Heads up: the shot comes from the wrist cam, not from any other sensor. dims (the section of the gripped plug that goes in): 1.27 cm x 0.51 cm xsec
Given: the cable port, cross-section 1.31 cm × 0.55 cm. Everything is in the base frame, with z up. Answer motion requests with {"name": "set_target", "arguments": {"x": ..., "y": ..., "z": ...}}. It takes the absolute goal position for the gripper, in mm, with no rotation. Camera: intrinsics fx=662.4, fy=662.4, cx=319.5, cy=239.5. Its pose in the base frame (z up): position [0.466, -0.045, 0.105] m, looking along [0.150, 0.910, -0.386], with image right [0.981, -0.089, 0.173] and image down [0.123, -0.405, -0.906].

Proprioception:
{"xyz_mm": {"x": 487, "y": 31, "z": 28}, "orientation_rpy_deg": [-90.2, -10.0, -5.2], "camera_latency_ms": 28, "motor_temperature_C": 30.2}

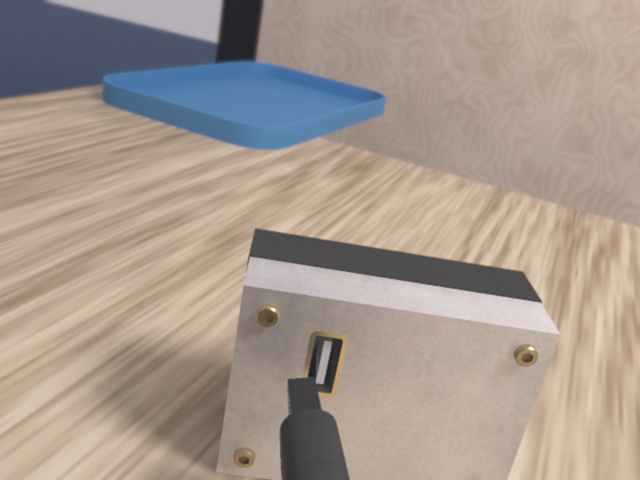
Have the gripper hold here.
{"name": "set_target", "arguments": {"x": 487, "y": 31, "z": 28}}
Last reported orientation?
[-90.2, -10.0, -5.2]
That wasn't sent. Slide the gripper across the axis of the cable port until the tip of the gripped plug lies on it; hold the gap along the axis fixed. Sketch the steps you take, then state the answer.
Now at {"x": 487, "y": 31, "z": 28}
Move by {"x": 4, "y": 0, "z": 3}
x: 487 + 4 = 491
y: 31 + 0 = 31
z: 28 + 3 = 31
Answer: {"name": "set_target", "arguments": {"x": 491, "y": 31, "z": 31}}
